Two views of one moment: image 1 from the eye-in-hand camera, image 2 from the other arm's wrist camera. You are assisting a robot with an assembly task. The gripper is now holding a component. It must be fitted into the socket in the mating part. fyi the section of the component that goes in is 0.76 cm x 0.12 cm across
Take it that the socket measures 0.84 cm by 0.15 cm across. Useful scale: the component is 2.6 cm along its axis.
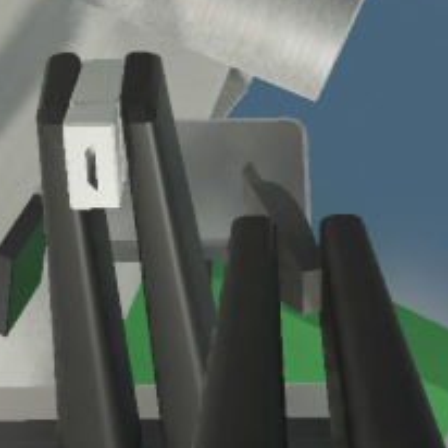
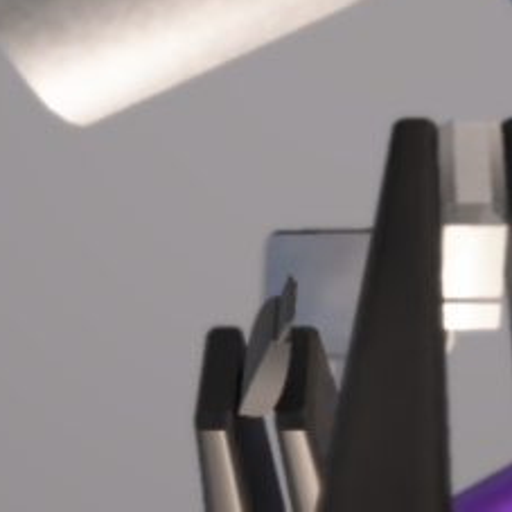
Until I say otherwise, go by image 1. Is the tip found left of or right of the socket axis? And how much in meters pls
Right, 0.022 m

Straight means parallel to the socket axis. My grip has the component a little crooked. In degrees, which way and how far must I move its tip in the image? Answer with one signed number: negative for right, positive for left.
-17.9°

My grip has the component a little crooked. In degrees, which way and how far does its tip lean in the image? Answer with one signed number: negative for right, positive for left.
17.9°

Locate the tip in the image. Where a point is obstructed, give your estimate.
(245, 183)

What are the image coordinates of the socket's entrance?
(91, 167)

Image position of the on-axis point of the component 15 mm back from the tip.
(281, 241)

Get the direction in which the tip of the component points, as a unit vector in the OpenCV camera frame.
[-0.30, -0.42, 0.86]

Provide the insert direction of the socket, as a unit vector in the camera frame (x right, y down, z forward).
[0.01, -0.42, 0.91]

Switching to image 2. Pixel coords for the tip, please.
(291, 299)

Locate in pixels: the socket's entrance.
(467, 278)

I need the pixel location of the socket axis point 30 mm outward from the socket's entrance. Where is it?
(462, 388)

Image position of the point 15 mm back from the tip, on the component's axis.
(266, 356)

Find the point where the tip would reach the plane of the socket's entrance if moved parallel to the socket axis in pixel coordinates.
(290, 288)

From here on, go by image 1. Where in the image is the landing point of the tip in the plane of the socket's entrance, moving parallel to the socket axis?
(245, 174)
